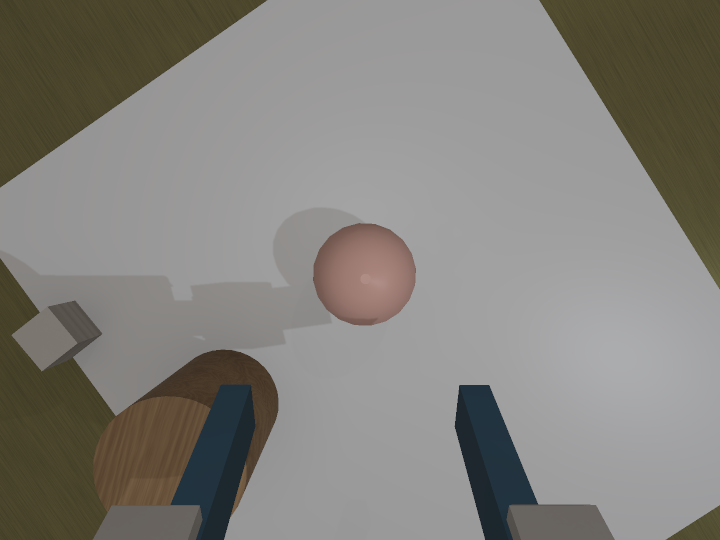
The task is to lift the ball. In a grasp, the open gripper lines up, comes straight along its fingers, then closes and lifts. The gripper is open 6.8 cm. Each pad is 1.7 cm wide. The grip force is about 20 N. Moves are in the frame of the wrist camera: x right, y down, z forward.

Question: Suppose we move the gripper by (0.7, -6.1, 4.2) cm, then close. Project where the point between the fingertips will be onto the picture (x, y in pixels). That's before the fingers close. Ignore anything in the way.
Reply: (371, 231)

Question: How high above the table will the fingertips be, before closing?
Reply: 3.5 cm

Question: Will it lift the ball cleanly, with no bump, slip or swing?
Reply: No.

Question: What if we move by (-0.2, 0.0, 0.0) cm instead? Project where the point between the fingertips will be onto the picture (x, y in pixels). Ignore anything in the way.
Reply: (350, 403)

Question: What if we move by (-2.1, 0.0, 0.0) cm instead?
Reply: (291, 403)

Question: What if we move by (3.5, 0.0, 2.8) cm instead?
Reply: (443, 383)
